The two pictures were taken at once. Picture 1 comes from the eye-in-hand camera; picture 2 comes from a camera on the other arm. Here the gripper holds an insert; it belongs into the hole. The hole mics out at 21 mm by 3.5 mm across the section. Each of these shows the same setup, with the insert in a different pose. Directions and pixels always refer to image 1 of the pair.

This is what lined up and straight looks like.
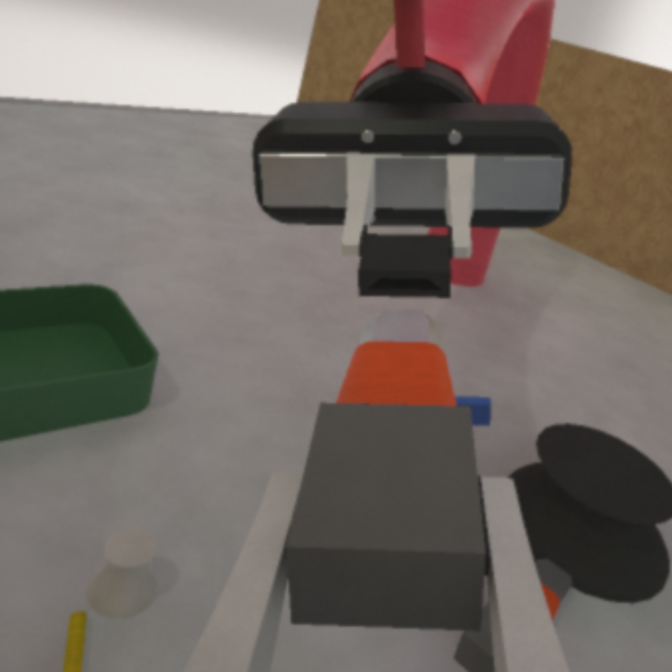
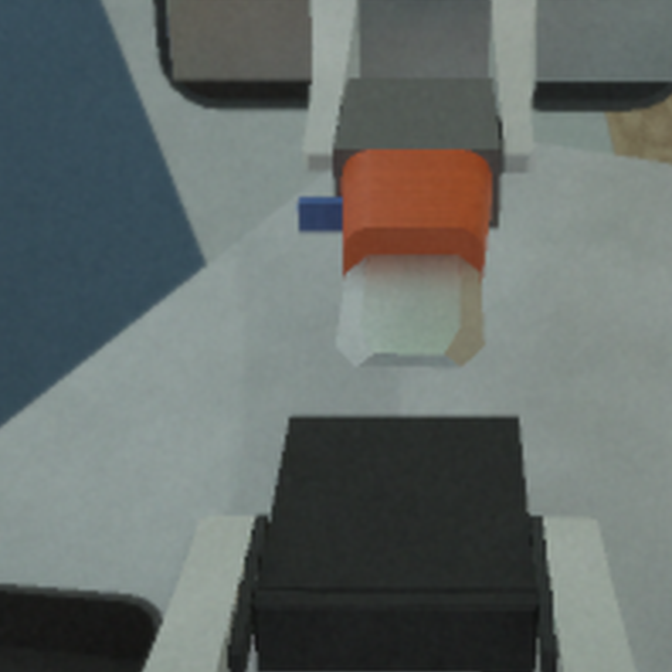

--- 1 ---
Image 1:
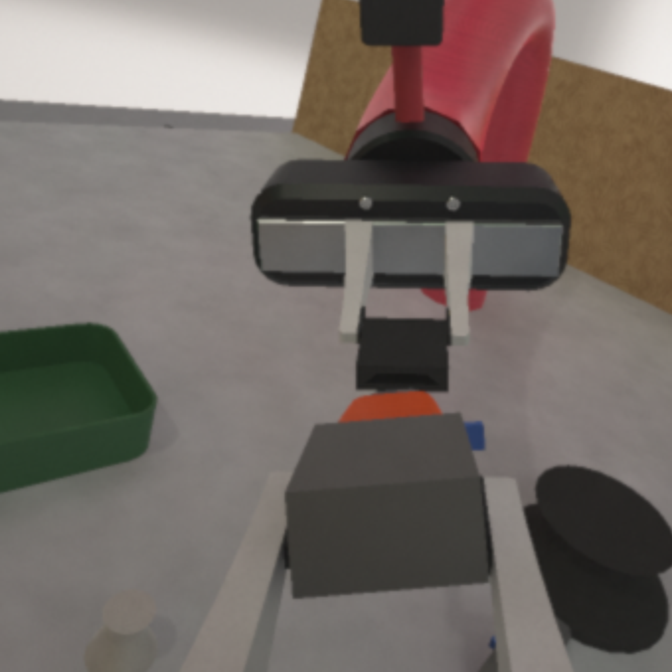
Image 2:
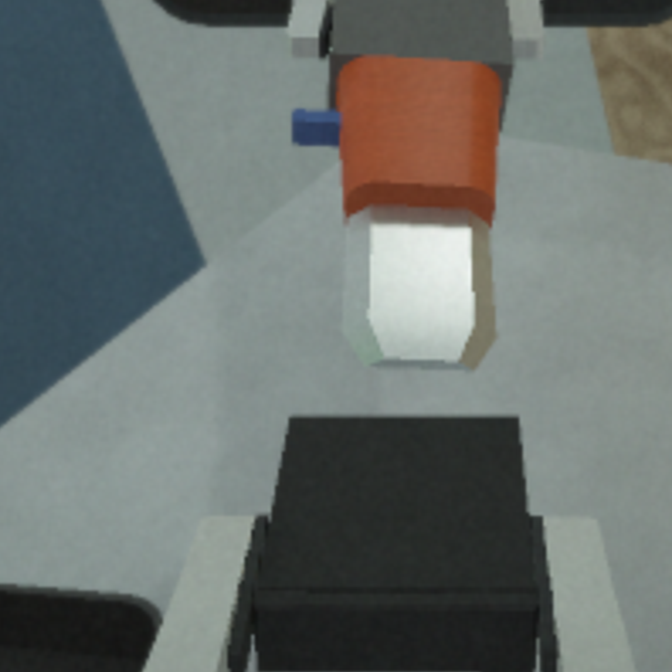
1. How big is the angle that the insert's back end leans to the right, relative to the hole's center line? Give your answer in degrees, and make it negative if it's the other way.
0.4
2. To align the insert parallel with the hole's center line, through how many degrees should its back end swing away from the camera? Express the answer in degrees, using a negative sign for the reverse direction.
21.8
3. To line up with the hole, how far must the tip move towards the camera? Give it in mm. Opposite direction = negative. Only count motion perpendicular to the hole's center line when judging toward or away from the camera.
-3

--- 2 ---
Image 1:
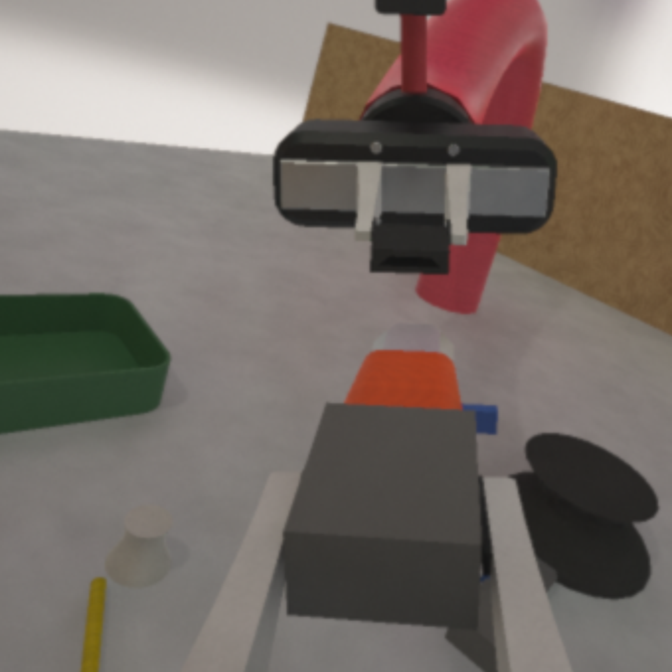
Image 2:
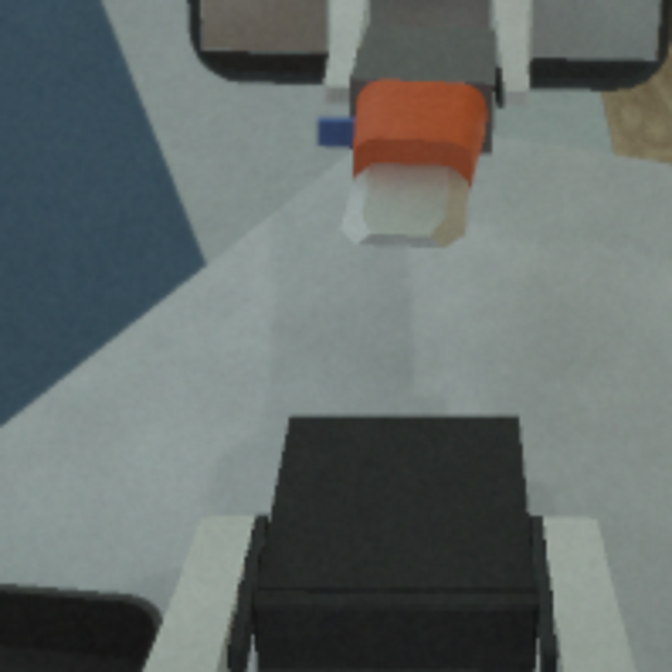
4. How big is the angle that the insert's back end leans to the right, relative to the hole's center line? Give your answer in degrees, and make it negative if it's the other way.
-2.8
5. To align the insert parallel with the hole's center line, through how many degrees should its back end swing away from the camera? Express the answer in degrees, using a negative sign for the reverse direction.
0.0

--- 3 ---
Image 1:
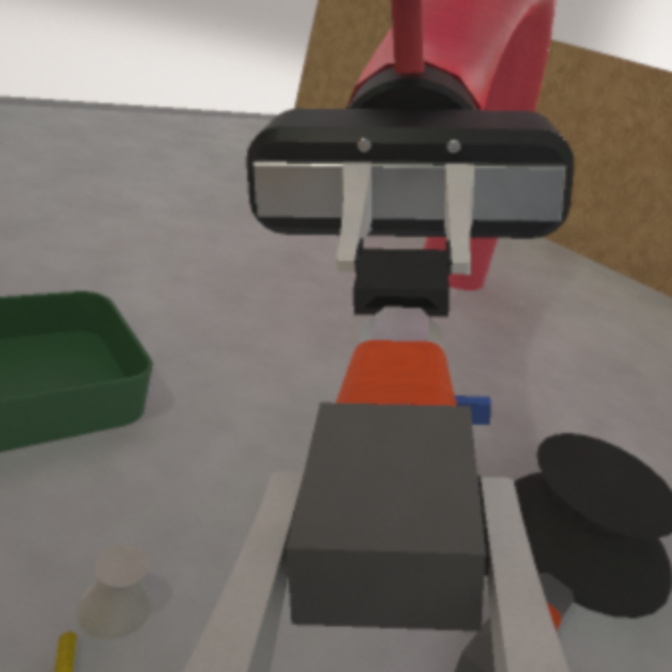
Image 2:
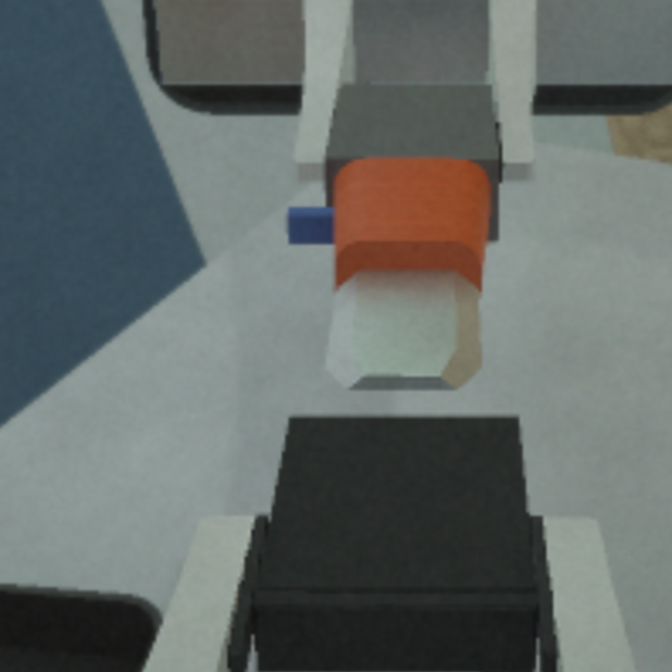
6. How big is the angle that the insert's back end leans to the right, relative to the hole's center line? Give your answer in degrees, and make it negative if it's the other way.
0.1
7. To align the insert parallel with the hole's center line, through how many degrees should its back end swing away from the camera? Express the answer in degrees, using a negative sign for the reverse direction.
-0.3
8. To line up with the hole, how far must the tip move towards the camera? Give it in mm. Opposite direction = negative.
-2
